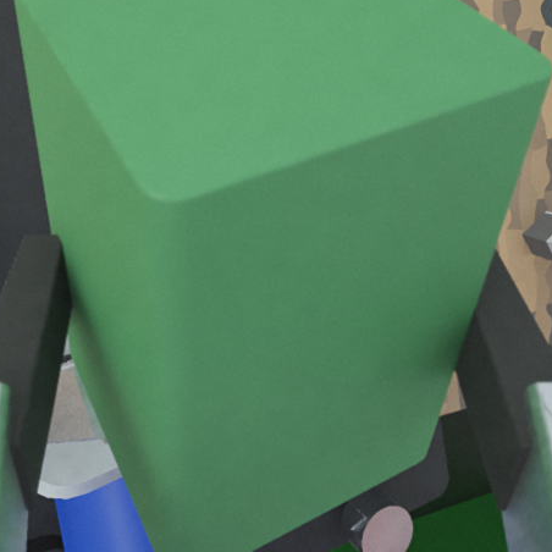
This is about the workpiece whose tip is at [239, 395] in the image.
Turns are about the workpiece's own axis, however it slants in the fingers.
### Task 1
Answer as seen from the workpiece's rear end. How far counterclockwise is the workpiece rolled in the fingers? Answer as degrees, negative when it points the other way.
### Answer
27

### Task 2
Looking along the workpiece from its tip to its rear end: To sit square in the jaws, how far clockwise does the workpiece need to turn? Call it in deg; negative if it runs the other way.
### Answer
-27

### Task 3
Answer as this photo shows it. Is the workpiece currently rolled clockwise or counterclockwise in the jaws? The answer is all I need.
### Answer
Counterclockwise

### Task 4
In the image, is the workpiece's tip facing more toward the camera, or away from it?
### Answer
Away
